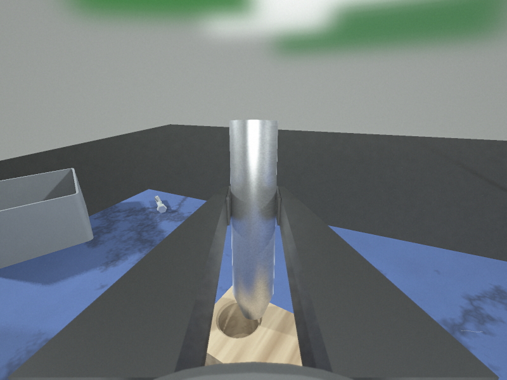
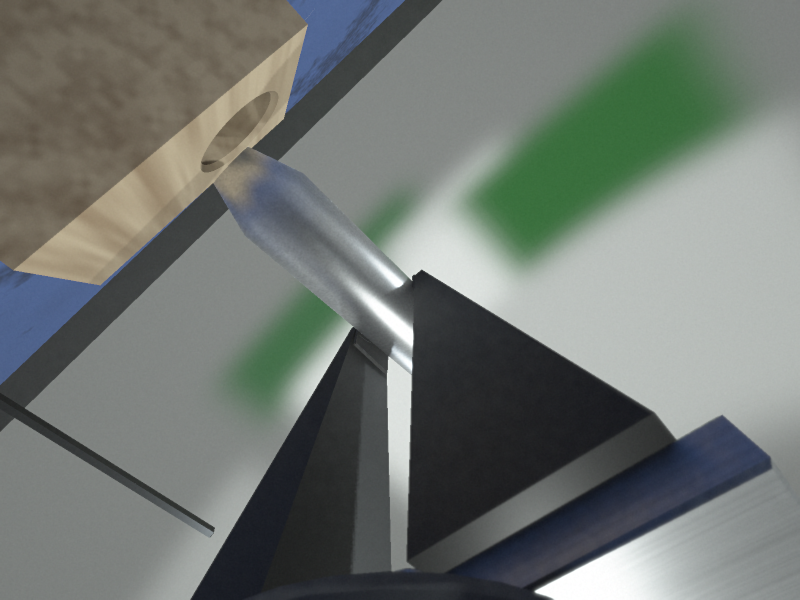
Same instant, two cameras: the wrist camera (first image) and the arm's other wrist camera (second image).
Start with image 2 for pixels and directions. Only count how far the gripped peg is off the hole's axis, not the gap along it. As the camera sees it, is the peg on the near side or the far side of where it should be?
the far side
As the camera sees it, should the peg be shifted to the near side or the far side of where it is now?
the near side
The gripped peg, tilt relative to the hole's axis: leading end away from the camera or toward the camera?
toward
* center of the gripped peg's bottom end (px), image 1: (253, 311)
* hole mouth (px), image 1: (239, 317)
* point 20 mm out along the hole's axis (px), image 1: (237, 294)
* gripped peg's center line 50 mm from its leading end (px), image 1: (253, 241)
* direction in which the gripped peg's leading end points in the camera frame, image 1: [0.00, 0.97, 0.24]
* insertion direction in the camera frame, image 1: [0.04, 0.92, 0.39]
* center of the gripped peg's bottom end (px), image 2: (231, 165)
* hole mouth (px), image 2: (240, 133)
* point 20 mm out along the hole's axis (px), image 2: (295, 186)
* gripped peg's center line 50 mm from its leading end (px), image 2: (352, 275)
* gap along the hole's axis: 3 mm
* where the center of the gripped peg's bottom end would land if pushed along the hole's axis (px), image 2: (222, 157)
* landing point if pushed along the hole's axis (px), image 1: (253, 314)
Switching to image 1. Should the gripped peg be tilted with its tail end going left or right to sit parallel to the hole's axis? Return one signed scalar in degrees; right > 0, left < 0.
-2.9
